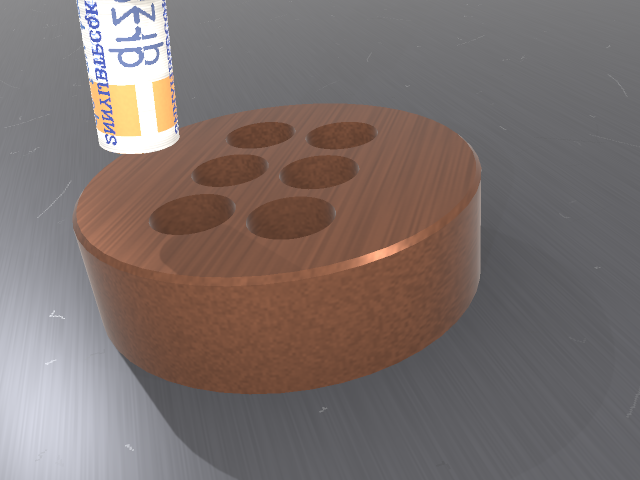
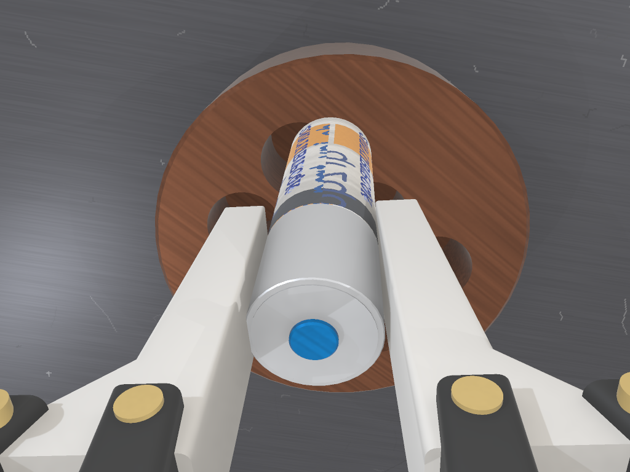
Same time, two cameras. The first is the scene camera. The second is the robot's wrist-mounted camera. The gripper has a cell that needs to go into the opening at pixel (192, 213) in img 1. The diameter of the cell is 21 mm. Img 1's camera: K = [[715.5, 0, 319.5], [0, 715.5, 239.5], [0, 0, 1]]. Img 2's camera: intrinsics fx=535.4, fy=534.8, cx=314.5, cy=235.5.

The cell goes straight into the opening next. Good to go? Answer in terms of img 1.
Not yet. Tilt the cell's rear end 6 deg left, pivoting on its tip. Move the cell 9 mm right and 8 mm closer to the camera. Then guide it straight in.
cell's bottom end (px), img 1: (139, 140)
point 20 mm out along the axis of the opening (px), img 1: (177, 145)
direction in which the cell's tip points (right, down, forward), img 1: [0.00, 0.87, 0.48]
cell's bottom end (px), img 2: (330, 156)
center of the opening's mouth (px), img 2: (300, 161)
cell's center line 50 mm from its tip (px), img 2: (320, 262)
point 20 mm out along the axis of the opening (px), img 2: (296, 184)
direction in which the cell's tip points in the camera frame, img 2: [0.06, -0.51, 0.86]
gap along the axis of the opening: 21 mm
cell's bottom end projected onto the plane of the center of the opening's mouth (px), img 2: (330, 135)
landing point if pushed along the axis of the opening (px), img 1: (156, 208)
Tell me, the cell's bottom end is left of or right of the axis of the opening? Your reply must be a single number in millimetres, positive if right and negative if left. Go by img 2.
8
